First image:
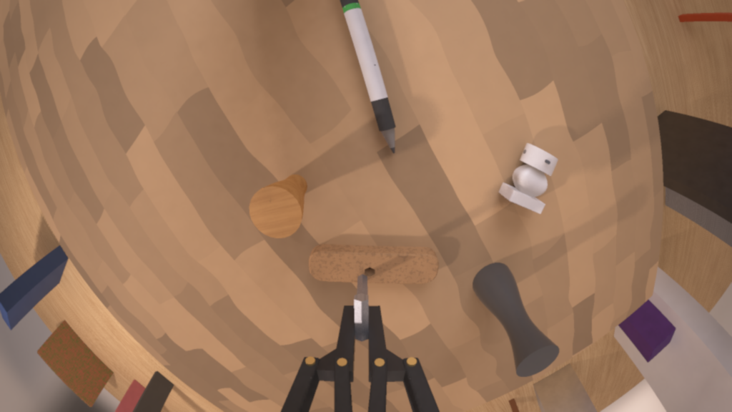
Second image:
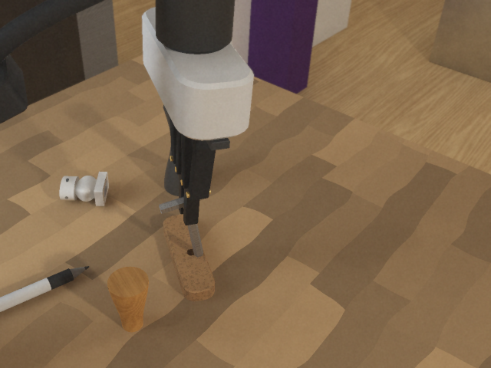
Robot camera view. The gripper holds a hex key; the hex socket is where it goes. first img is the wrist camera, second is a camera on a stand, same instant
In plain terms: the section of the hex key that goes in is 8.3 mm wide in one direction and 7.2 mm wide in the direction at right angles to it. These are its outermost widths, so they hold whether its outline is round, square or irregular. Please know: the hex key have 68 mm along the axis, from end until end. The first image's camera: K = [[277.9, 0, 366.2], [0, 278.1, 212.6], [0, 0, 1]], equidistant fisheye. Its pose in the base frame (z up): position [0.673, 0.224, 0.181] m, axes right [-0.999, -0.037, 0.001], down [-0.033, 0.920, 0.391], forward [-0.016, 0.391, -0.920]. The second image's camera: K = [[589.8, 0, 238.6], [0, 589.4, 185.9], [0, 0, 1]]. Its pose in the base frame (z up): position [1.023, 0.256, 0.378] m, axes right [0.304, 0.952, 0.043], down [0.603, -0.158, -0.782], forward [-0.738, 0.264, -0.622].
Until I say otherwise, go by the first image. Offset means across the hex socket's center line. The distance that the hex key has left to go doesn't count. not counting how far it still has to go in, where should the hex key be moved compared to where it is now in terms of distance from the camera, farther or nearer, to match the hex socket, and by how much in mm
nearer, 5.3 mm

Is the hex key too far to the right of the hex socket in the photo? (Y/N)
N

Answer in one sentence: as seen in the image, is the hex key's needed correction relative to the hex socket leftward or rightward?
Its needed correction is rightward.

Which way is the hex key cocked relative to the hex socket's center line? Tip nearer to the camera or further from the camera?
Further

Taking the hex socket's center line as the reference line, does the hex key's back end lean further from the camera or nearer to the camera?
Nearer

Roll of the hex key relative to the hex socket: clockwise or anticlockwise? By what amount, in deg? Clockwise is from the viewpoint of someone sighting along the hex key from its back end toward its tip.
Anticlockwise, 2°
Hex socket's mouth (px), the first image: (369, 272)
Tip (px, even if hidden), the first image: (362, 278)
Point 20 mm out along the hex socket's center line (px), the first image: (369, 288)
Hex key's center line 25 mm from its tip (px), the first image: (362, 295)
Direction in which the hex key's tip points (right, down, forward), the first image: [-0.01, -0.24, 0.97]
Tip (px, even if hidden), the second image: (199, 254)
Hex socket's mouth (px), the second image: (191, 252)
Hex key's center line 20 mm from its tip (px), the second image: (195, 238)
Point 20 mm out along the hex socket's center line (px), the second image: (191, 235)
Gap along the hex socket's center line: 1.1 mm
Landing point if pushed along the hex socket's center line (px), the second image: (199, 255)
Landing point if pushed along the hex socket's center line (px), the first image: (362, 277)
